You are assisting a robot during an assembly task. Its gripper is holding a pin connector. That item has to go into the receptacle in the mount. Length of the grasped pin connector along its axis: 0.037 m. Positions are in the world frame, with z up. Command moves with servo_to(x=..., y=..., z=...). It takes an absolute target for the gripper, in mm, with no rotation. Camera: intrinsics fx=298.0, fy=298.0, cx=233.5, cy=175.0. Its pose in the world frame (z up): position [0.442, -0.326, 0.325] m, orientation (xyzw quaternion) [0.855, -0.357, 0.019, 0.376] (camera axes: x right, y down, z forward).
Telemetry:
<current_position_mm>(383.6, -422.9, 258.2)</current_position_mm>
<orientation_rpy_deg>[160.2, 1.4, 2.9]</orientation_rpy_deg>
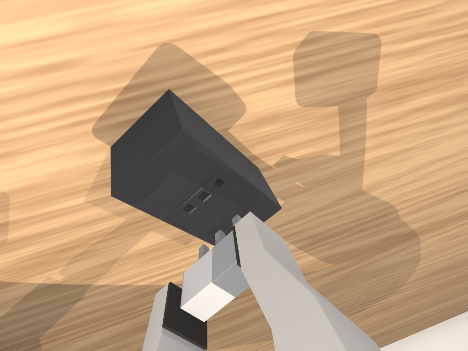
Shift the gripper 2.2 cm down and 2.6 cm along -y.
servo_to(x=383.6, y=-448.9, z=236.2)

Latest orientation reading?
[160.2, 1.4, 2.9]

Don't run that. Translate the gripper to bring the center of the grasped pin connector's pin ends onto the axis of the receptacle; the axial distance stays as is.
servo_to(x=380.7, y=-424.1, z=258.2)
